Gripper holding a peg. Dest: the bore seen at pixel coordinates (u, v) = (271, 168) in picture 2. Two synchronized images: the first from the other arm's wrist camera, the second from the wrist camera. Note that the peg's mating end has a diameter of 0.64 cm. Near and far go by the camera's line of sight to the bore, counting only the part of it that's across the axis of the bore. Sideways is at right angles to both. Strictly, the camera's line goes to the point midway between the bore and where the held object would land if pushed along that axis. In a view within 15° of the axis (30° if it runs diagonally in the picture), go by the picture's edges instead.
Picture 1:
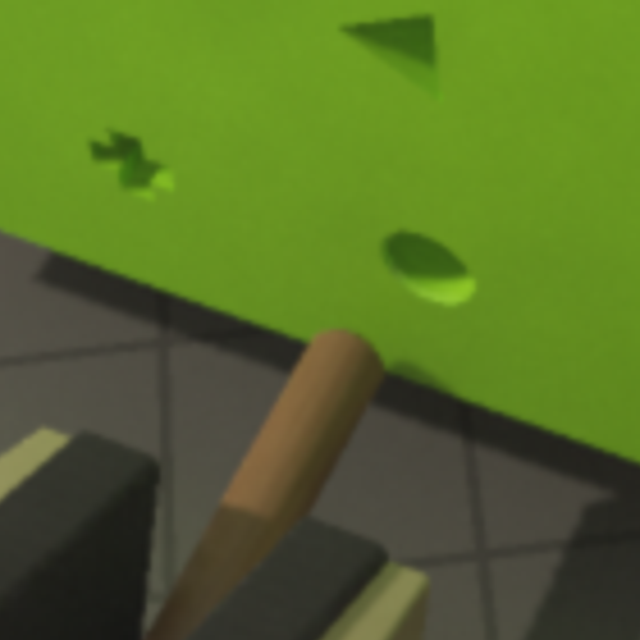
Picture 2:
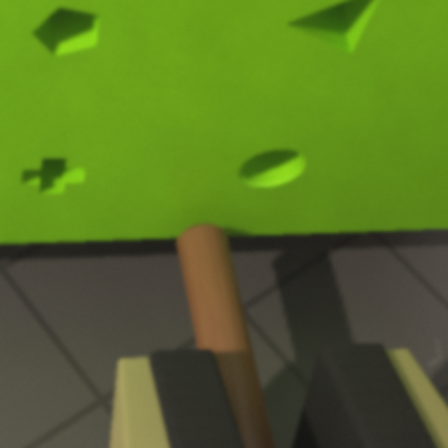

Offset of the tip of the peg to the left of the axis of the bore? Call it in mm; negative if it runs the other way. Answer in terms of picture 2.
10

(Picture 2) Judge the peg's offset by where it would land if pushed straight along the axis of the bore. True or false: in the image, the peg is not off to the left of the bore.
False

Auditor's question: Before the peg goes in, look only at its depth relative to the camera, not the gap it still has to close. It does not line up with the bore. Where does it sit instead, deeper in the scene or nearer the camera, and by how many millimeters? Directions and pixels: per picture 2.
Deeper in the scene, 9 mm

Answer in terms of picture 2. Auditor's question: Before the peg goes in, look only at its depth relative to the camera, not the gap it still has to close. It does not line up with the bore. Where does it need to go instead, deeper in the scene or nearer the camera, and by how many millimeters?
Nearer the camera, 9 mm

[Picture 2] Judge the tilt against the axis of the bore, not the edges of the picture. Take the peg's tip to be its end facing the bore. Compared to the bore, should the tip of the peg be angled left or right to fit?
Right.
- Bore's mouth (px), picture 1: (426, 267)
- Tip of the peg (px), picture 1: (353, 348)
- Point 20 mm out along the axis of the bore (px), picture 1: (301, 472)
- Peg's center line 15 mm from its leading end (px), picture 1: (270, 499)
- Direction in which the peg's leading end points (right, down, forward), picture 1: [0.36, -0.65, 0.67]
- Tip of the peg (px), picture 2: (199, 232)
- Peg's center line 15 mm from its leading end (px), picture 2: (222, 337)
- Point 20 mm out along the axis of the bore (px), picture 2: (302, 320)
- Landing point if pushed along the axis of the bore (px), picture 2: (198, 221)
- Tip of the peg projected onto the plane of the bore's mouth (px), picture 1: (363, 332)
